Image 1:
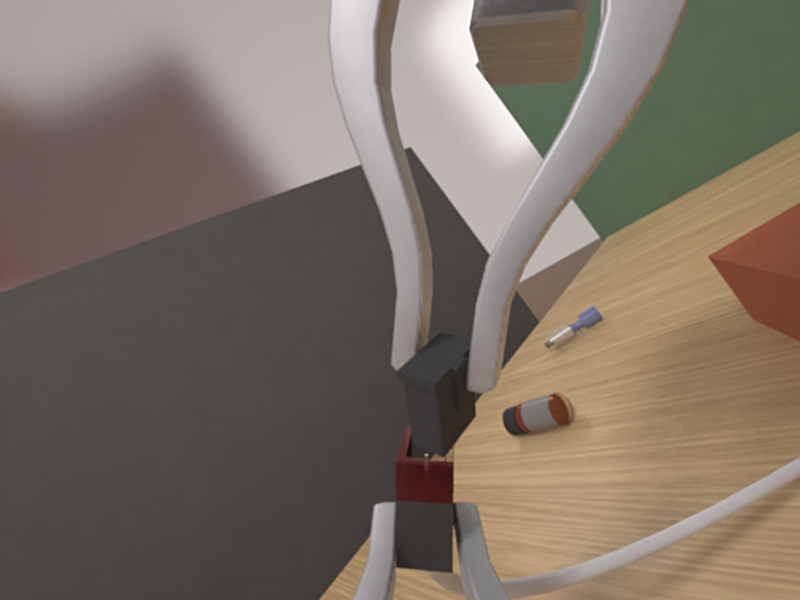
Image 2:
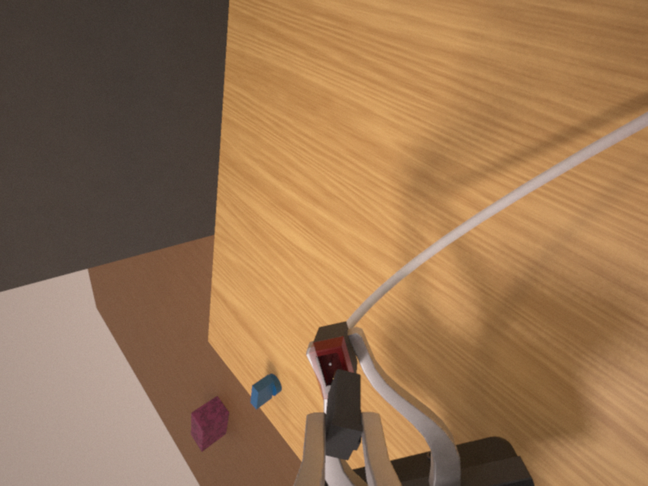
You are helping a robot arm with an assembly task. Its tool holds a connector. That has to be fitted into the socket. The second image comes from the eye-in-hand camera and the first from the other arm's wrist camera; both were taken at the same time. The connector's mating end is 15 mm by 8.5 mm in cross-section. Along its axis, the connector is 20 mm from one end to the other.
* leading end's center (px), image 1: [445, 429]
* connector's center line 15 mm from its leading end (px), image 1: [440, 375]
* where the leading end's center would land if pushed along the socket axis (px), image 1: [445, 448]
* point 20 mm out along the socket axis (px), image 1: [427, 359]

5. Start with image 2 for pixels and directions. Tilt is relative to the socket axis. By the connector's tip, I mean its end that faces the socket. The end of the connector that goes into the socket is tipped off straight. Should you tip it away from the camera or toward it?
away

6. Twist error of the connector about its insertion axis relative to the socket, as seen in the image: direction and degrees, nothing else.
clockwise 30.8°

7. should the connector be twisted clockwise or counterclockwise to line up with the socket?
counterclockwise
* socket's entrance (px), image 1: [427, 442]
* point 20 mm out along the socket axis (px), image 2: [324, 408]

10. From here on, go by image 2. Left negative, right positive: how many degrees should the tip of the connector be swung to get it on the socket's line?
4.6°

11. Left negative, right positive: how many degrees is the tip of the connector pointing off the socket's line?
-4.6°
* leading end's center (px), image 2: [343, 384]
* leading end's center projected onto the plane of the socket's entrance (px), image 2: [344, 377]
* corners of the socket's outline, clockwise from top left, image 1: [411, 428], [446, 430], [445, 459], [404, 457]
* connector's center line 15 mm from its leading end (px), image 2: [341, 426]

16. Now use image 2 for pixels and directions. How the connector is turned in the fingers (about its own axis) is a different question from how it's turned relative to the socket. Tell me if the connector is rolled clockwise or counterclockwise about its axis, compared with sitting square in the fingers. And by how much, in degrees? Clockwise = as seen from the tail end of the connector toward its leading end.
13.6° clockwise
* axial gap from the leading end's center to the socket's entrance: 4.6 mm
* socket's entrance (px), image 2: [331, 373]

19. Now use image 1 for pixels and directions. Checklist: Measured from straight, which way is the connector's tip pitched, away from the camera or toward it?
The tip is pitched 21.1° away from the camera.

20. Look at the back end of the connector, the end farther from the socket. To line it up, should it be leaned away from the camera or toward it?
Away
